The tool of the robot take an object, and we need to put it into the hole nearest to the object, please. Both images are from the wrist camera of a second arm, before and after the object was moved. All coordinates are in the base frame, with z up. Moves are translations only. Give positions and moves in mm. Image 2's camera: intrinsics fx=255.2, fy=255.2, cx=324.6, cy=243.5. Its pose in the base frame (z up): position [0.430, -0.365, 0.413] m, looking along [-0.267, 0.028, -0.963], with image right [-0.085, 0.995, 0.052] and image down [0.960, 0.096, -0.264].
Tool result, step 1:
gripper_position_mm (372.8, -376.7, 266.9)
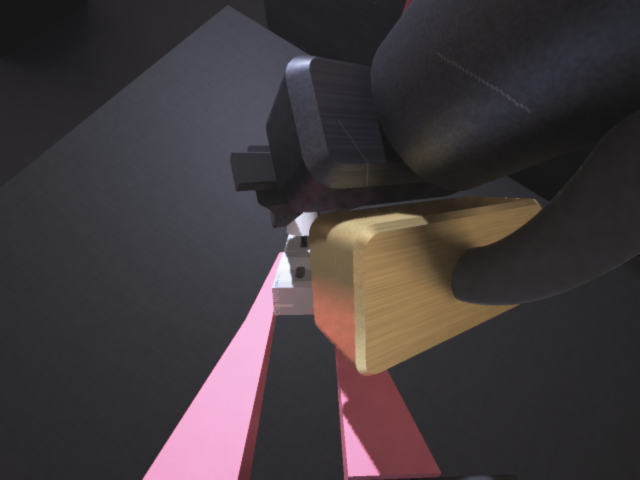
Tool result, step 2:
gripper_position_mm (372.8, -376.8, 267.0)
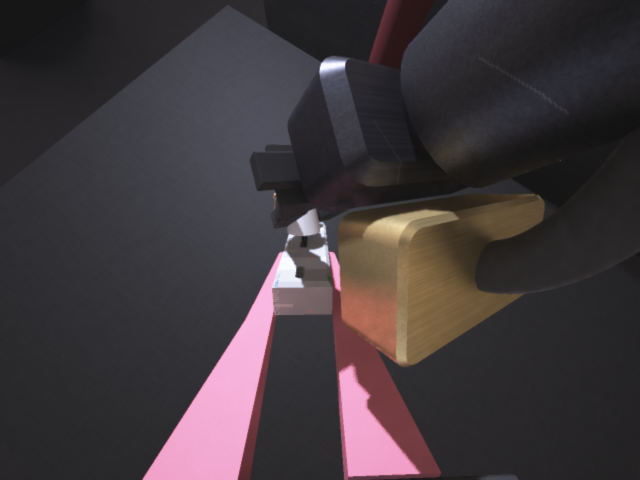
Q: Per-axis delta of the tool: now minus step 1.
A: (0.0, -0.1, 0.1)
